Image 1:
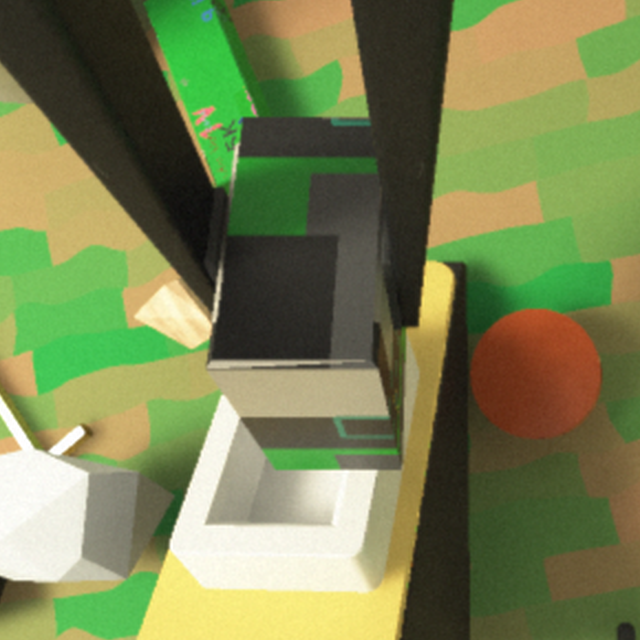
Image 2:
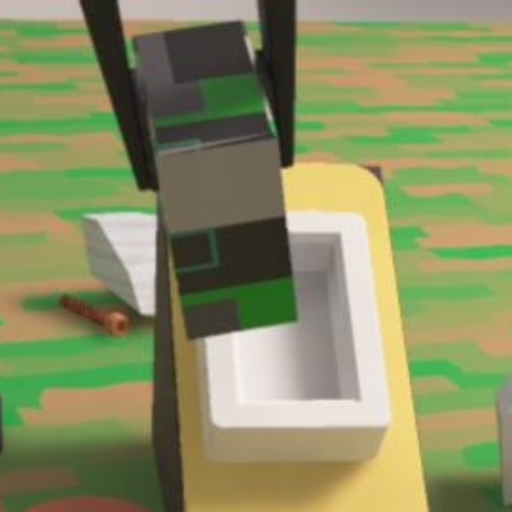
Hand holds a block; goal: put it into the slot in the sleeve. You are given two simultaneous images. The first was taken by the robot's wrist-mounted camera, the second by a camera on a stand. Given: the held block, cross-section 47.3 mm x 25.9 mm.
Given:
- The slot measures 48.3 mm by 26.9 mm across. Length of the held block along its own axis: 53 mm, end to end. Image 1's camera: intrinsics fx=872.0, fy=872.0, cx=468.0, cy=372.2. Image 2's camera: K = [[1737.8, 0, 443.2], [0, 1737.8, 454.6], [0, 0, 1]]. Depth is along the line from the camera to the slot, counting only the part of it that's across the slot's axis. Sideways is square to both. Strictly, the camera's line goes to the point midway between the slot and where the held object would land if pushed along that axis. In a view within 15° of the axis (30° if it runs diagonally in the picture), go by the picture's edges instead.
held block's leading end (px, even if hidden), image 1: (345, 365)
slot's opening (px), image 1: (296, 428)
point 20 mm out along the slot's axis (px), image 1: (267, 375)
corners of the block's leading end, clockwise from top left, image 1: (298, 273), (404, 274), (397, 466), (281, 466)
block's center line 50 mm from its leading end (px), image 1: (306, 242)
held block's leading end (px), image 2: (228, 270)
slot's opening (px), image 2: (291, 315)
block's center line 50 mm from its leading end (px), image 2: (203, 94)
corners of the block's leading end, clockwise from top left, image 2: (167, 221), (262, 206), (293, 322), (191, 340)
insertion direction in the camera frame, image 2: [-0.20, 0.49, 0.85]
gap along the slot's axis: 21.0 mm
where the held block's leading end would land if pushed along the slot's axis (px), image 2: (220, 319)
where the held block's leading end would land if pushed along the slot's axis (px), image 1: (369, 423)

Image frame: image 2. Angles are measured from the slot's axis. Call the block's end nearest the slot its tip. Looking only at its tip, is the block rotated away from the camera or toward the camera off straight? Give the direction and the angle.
Toward the camera, 13°

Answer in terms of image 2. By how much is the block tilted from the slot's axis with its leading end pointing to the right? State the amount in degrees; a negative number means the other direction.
14

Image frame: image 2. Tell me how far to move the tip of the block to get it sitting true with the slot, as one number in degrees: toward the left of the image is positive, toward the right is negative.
14°

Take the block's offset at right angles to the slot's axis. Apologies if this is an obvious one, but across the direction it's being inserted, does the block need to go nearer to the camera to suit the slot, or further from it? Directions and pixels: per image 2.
further

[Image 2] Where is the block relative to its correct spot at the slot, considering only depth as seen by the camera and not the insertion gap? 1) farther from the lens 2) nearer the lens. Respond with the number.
2

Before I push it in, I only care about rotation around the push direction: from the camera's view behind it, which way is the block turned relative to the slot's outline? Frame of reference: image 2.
Counterclockwise

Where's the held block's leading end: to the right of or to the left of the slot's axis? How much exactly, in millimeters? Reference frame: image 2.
left, 17.2 mm

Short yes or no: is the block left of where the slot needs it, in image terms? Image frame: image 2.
Yes
